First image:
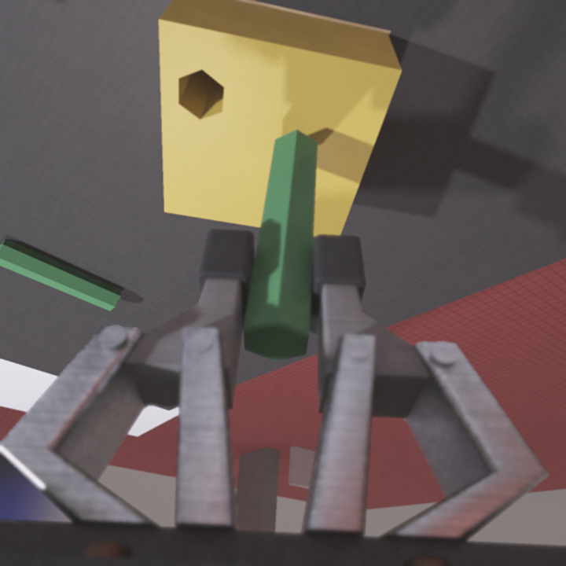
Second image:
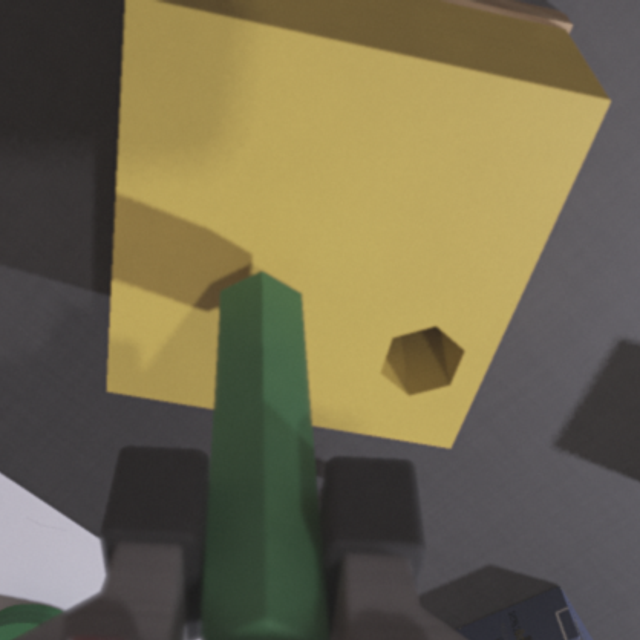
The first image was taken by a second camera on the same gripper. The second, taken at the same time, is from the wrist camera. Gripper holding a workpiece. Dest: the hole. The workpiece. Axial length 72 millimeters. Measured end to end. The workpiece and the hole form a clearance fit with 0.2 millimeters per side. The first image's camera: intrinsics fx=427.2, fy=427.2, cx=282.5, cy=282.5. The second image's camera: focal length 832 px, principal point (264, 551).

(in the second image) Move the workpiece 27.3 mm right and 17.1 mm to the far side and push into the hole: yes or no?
No. Swing the workpiece's tail end 3 deg left, pivoting on its leading end. Twist it 8 deg clockwise, as seen from its tail end. Then make that move, and push it straight in.
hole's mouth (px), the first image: (201, 95)
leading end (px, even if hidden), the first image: (295, 150)
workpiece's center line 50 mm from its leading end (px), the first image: (283, 267)
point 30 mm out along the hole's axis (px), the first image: (181, 147)
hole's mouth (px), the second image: (422, 362)
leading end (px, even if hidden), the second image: (260, 311)
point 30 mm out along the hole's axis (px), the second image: (439, 475)
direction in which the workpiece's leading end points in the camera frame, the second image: [-0.01, -0.72, 0.69]
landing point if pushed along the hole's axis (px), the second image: (262, 290)
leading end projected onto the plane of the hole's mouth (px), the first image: (296, 139)
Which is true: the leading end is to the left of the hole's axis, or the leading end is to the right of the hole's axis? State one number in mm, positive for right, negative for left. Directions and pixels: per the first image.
31.4
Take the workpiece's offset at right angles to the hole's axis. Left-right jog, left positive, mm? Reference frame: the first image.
31.4 mm
